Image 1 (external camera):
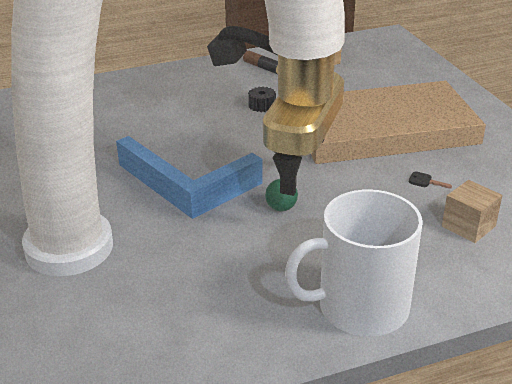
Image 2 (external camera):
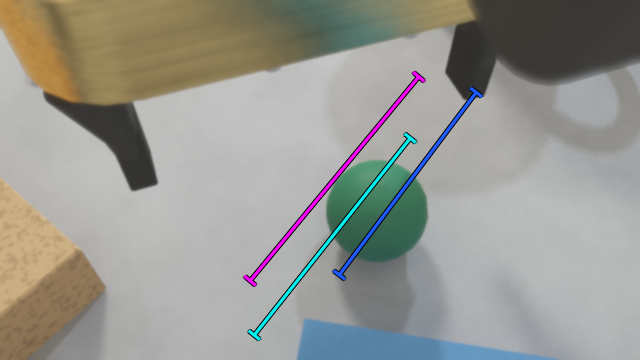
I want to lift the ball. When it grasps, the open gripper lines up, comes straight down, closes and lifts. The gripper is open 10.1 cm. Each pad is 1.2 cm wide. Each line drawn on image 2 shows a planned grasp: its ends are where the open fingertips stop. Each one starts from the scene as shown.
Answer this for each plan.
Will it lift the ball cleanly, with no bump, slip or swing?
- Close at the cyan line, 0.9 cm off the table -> Yes
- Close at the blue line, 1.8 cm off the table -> Yes
